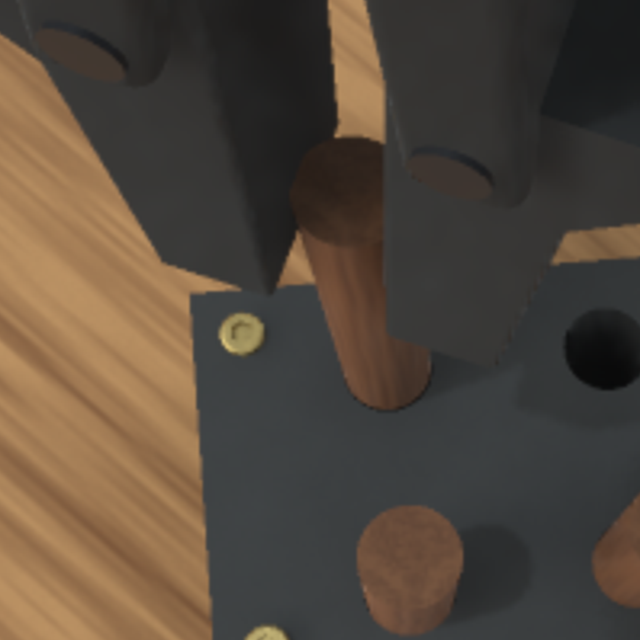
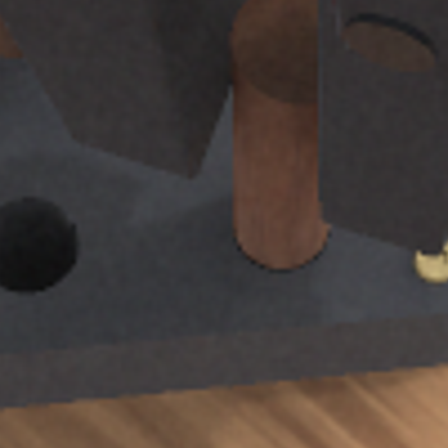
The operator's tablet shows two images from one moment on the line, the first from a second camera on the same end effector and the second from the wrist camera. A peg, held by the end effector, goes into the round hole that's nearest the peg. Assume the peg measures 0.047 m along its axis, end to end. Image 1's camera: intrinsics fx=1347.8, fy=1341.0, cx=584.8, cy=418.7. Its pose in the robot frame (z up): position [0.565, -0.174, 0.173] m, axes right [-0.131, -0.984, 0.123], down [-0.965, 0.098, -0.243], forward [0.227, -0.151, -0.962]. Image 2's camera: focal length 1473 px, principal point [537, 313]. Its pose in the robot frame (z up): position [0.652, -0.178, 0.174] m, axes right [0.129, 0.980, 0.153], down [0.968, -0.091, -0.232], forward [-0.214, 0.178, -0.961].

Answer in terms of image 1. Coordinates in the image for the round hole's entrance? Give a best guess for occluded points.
[387, 368]
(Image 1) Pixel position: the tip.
[387, 368]
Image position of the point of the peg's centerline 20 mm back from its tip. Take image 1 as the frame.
[375, 307]
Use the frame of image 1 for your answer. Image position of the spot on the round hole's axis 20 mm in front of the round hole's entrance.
[384, 311]
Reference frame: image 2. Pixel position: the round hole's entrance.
[281, 224]
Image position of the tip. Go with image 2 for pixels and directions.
[281, 223]
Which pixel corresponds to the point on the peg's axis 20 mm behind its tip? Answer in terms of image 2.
[287, 161]
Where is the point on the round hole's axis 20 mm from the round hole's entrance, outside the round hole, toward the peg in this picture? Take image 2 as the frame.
[278, 159]
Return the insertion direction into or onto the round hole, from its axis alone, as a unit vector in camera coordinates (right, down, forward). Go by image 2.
[-0.15, 0.23, 0.96]
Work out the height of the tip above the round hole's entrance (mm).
0.4 mm
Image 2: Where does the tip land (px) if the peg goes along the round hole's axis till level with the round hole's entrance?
[281, 224]
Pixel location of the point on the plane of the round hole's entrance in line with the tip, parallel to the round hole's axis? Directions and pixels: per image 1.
[387, 369]
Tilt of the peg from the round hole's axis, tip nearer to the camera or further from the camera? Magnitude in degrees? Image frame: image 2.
Further, 1 degree
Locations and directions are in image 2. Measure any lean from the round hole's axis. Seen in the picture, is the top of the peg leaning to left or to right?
right
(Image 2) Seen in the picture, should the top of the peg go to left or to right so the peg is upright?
left
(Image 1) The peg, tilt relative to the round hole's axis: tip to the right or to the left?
Right
